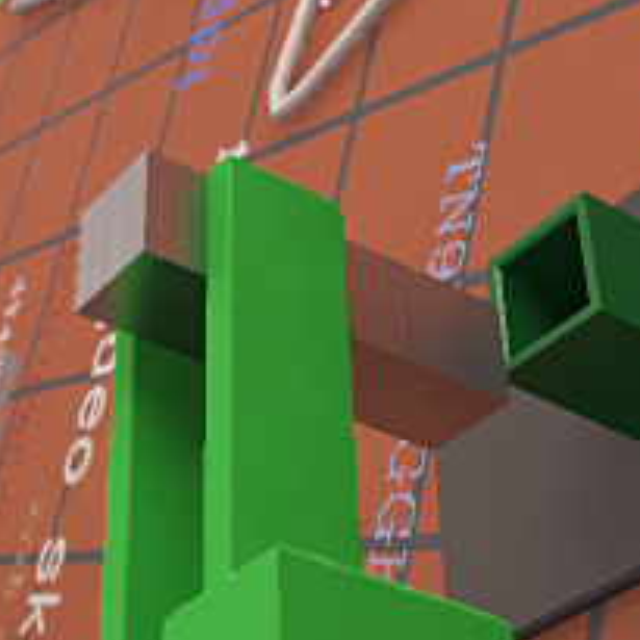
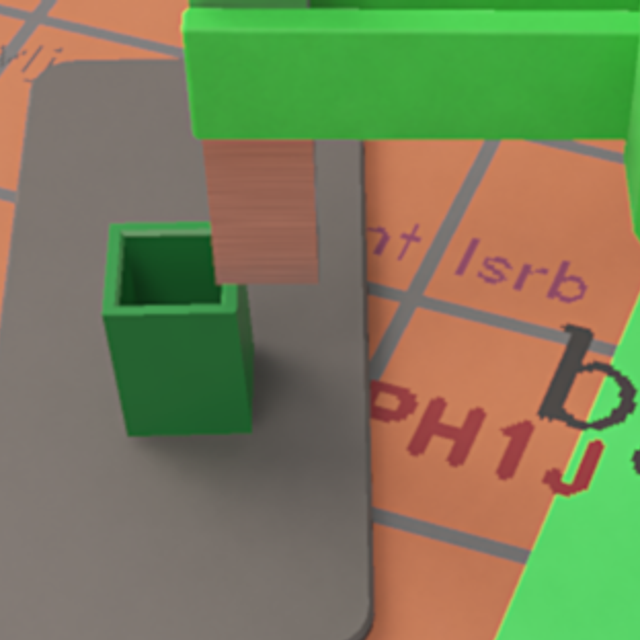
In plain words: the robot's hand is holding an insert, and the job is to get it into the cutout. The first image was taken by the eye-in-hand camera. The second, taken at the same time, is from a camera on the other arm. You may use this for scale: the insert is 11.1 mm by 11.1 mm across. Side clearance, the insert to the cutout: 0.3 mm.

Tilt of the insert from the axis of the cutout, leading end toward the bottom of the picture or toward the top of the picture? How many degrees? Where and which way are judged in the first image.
Up, 0.7°
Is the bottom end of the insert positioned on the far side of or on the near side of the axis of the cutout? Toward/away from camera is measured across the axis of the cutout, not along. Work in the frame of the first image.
Near side
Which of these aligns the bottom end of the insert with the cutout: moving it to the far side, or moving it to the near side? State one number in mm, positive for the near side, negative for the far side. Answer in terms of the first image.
-4.8
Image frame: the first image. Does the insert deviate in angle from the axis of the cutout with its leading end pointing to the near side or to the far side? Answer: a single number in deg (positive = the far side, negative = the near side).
1.4
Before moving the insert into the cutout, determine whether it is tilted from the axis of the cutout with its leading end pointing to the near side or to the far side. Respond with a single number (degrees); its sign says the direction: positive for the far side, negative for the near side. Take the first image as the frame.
1.4
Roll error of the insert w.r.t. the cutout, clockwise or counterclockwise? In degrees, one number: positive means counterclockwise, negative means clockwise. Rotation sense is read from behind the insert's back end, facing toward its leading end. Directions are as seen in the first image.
0.0
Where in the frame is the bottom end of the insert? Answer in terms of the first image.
(465,379)
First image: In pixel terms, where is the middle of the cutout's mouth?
(539,284)
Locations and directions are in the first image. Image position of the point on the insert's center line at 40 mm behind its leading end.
(120,234)
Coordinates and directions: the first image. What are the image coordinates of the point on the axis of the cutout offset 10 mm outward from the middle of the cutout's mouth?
(465,249)
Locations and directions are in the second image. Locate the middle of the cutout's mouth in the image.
(171,267)
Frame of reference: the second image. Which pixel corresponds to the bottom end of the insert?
(268,249)
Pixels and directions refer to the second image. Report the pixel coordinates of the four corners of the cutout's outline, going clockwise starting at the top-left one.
(123,233), (223,231), (221,301), (118,304)
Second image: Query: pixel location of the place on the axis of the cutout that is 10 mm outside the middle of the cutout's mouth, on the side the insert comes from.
(160,199)
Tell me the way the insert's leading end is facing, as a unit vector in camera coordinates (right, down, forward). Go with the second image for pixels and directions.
[-0.05, 0.56, 0.82]
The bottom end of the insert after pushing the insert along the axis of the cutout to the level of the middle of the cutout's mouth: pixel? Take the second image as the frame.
(273,295)
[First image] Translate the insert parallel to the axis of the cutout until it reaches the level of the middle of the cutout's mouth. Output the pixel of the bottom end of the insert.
(517,401)
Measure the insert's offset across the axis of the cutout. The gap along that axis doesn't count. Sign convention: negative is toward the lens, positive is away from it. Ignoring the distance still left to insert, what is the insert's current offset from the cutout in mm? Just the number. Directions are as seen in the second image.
-6.3
